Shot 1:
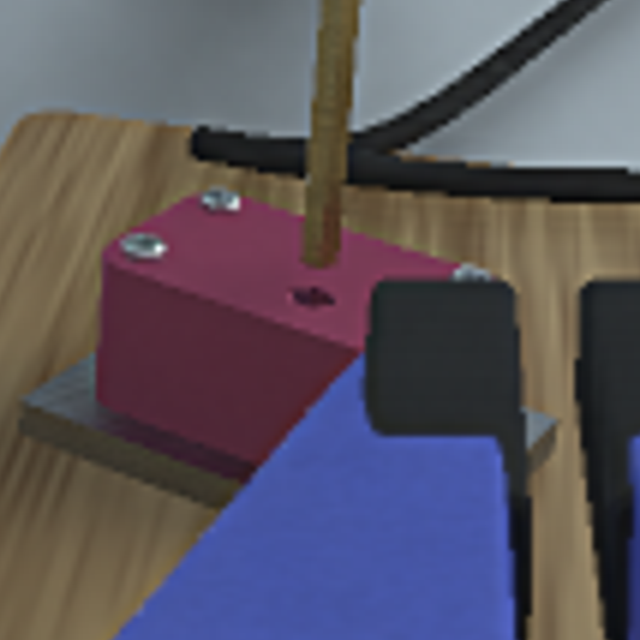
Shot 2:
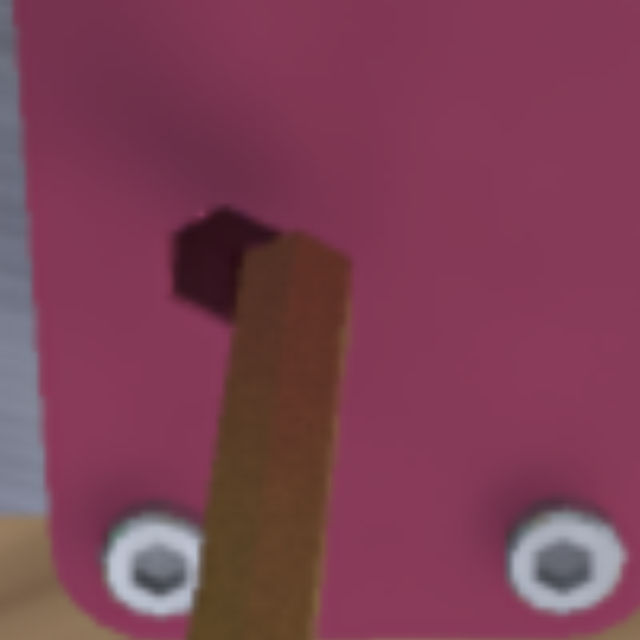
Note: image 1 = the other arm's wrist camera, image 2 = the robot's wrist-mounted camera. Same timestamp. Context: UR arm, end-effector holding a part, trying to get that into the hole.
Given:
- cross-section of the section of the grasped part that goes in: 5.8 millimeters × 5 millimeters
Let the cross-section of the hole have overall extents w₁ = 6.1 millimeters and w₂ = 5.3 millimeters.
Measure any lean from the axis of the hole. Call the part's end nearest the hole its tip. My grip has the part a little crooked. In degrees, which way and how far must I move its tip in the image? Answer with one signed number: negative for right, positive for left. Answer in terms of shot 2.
3°
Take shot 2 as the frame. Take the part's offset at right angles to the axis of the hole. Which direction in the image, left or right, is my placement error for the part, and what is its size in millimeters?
Right, 3 mm
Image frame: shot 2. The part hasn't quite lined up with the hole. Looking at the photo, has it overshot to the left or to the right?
It has overshot to the right.
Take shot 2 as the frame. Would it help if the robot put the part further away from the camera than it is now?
Yes
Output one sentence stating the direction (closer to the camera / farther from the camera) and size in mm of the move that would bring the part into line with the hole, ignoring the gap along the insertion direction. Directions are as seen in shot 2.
Move it 1 mm farther from the camera.
